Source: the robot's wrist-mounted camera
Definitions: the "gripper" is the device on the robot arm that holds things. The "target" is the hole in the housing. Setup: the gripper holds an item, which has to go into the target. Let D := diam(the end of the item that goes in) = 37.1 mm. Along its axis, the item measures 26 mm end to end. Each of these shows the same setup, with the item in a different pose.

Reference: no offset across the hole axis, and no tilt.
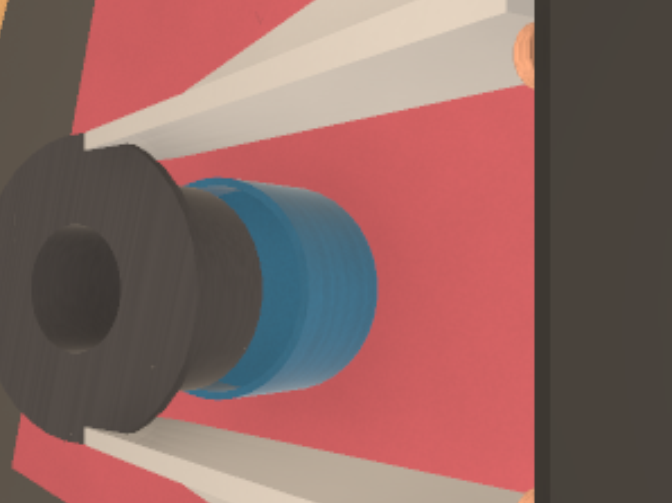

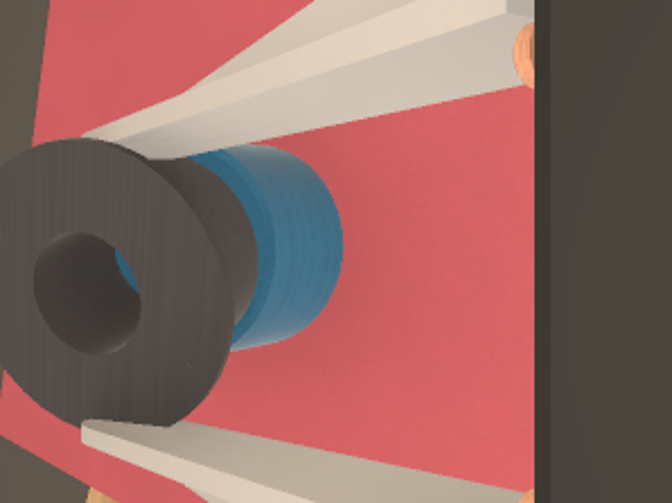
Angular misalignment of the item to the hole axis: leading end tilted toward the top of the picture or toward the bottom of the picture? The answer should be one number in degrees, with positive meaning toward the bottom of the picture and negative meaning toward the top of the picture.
-13
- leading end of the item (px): (162, 252)
